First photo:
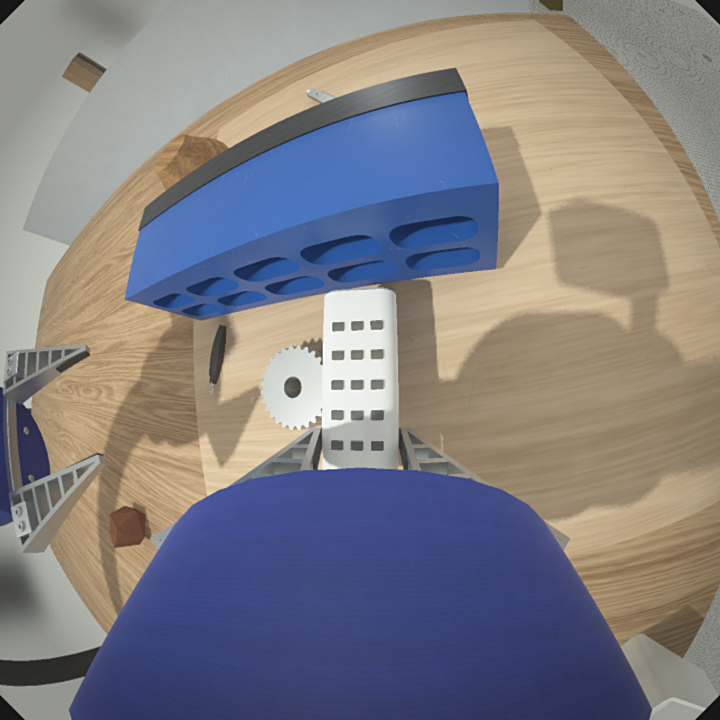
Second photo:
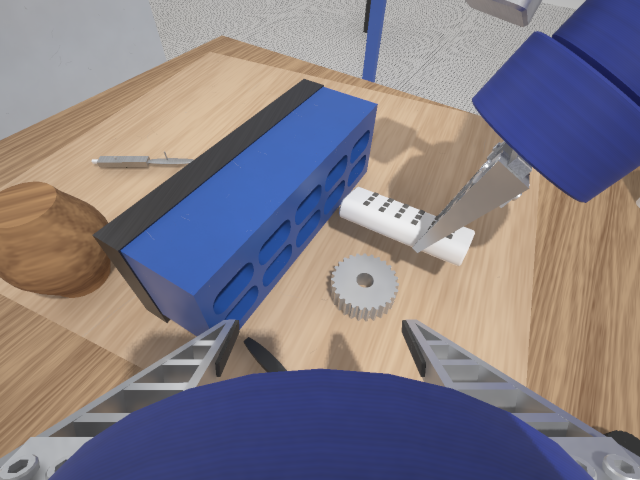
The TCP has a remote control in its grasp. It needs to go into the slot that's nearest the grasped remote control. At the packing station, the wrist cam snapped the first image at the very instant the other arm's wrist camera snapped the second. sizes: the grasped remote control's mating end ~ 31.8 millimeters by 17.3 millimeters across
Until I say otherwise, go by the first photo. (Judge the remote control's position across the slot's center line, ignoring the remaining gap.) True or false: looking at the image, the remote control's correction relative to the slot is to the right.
True

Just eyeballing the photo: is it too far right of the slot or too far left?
It's too far left.

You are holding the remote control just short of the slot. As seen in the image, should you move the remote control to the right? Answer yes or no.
Yes

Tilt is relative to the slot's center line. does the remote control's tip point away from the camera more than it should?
yes

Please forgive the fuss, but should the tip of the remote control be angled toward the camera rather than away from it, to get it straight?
Yes

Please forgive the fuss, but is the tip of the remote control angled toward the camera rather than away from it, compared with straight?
No

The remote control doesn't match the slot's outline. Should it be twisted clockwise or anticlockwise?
anticlockwise

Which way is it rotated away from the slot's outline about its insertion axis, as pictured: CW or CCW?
CW

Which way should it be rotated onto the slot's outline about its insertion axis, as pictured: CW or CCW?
CCW

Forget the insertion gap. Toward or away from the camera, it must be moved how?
Away from the camera

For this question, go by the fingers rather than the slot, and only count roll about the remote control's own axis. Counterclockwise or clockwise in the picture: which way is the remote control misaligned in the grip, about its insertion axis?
counterclockwise

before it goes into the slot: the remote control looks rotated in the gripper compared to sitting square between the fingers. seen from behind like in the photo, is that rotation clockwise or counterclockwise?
counterclockwise
